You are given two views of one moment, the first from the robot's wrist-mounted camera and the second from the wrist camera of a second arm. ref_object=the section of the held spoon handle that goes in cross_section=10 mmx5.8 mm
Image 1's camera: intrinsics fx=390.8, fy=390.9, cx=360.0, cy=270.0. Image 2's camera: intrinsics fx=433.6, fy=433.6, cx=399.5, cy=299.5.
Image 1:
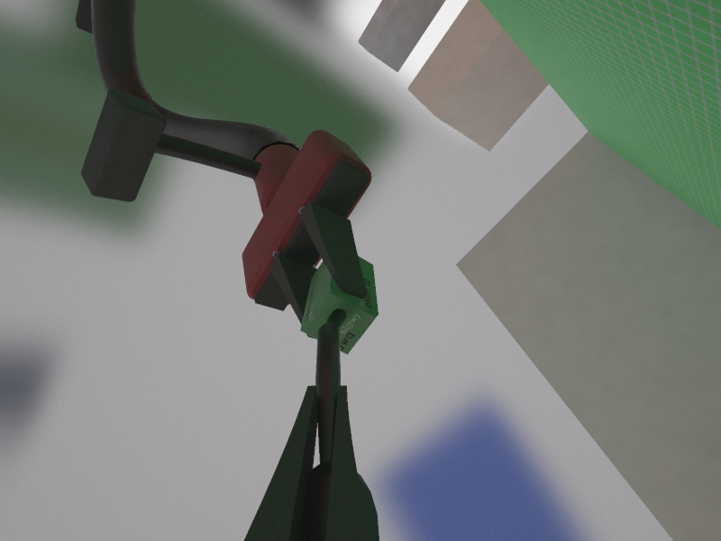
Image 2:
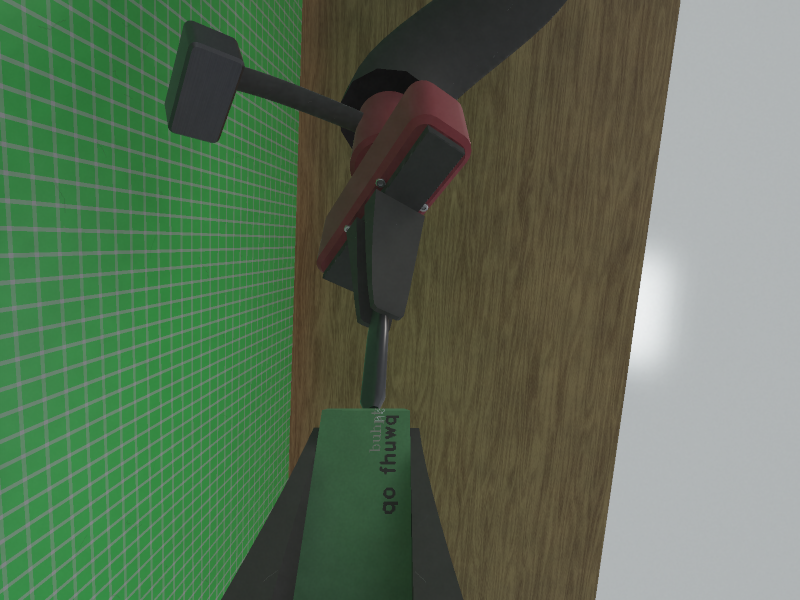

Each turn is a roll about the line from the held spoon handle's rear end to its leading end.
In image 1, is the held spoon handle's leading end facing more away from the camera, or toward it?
away
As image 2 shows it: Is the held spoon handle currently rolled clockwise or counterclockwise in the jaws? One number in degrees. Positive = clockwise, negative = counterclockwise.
13
